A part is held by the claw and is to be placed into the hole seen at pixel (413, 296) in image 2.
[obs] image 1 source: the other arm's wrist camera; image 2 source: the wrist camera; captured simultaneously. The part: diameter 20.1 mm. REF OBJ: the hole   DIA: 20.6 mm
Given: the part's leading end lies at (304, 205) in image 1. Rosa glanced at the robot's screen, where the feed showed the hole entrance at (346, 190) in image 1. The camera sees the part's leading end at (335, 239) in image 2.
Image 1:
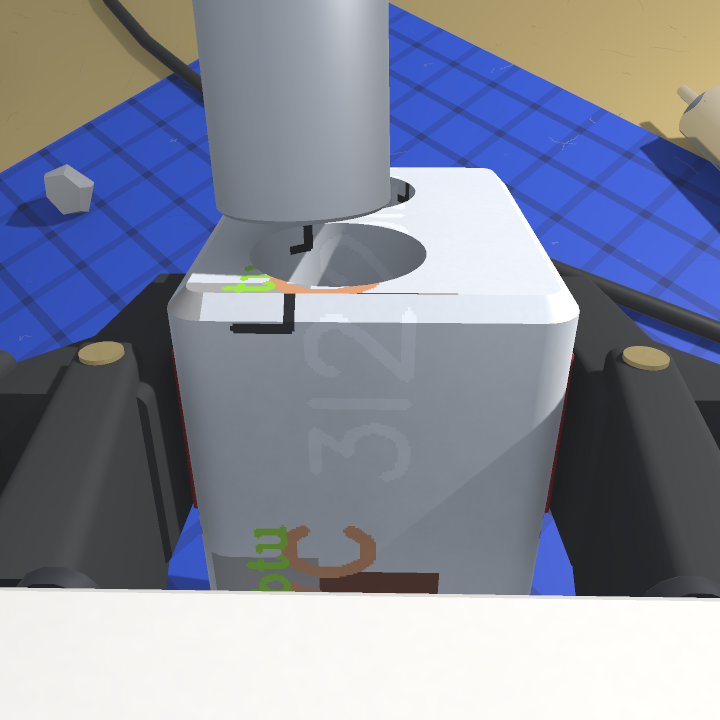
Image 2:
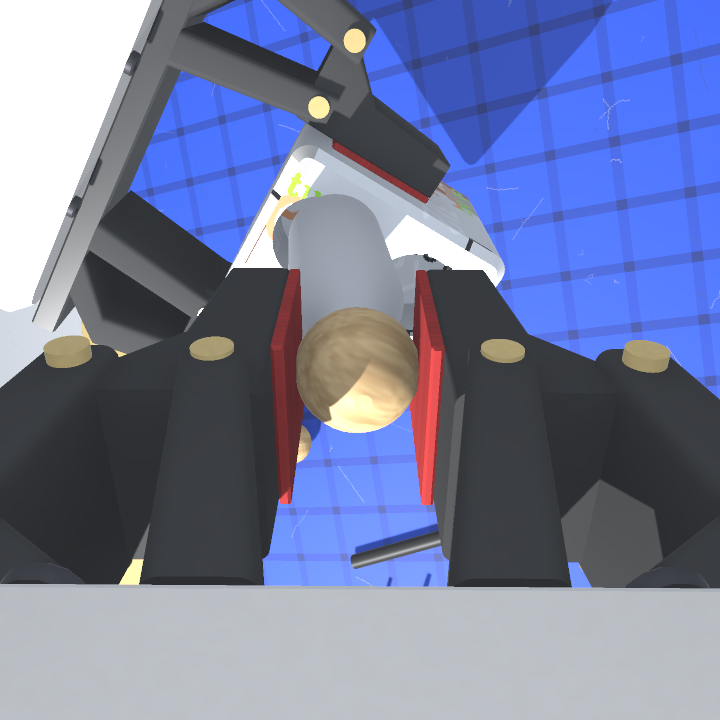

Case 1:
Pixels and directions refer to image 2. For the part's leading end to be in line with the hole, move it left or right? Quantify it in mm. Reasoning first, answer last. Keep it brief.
Leading end at (335, 239), hole at (413, 296)
Gap along the axis ≈ 4.8 mm
Pushed straight in, it lands at (335, 232)
Its miss has a component of 74.0 px left
Scale that way ≈ 4.39 px/mm
Offset = 74.0 / 4.39 = 16.9 mm
=> Right, 16.9 mm
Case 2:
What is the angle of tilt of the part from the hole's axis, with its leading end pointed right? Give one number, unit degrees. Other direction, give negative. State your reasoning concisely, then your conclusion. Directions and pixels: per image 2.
Leading end at (335, 239)
50 mm back along its center line: (353, 346)
If it were straight, that would be at (324, 342)
The difference has a component of 28.5 px right
At about 6.56 px/mm, that's 28.5 / 6.56 = 4.3 mm
Its back end leans asin(4.3 / 50) = 5° that way, so its leading end points left
=> -5
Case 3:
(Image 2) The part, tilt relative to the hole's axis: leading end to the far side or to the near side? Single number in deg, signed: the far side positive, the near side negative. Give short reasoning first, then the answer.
If it were straight, the part would be seen about 18° from end-on
It's seen about 19° from end-on
Its back end leans 19 - 18 = 1° to the far side, so its leading end points to the near side
=> -1
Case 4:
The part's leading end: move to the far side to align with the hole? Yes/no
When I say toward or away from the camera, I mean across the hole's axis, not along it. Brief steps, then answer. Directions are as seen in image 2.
Image 2: leading end at (335, 239), hole at (413, 296)
Image 1: leading end at (304, 205), hole at (346, 190)
Let g be the gap along the axis, d the offset away from image 2's camera, and s the offset to the right in image 2
s ≈ -16.8 mm
In image 2 it looks -15.2 mm out along the axis: 0.39 g + 0.91 d + 0.12 s = -15.2
In image 1 it looks -1.6 mm out along the axis: 0.96 g + 0.14 d + 0.23 s = -1.6
Solving: g = 4.8 mm, d = -16.5 mm
=> Yes
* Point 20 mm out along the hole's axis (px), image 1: (344, 43)
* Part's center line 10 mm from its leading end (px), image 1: (298, 114)
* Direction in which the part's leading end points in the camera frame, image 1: [0.03, 0.91, 0.42]
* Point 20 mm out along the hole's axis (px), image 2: (420, 333)
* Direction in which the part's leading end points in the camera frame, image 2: [-0.09, -0.48, 0.87]
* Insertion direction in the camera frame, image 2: [0.00, -0.47, 0.88]
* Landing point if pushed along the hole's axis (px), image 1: (305, 244)
